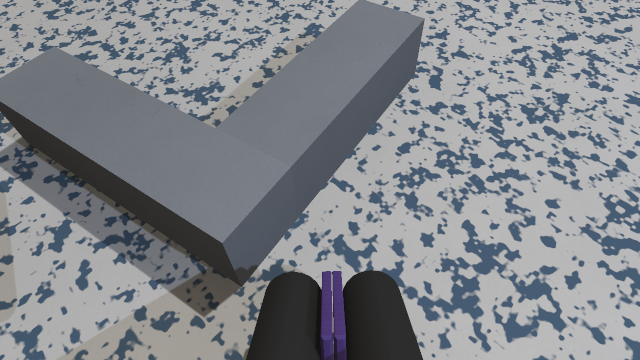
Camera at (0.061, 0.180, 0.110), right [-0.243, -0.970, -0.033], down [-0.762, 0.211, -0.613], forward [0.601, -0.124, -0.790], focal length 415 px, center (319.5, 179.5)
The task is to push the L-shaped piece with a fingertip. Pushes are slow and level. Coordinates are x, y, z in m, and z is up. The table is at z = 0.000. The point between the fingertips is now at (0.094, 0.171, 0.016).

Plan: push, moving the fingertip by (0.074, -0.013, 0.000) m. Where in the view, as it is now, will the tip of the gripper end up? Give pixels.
(313, 98)

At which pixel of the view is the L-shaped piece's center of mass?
(227, 126)

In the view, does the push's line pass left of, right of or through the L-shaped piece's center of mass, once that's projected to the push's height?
Right of it

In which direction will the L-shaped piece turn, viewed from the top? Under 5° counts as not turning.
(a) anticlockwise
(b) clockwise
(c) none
a

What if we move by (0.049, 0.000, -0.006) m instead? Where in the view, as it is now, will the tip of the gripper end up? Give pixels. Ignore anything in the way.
(292, 173)

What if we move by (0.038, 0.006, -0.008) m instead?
(279, 209)
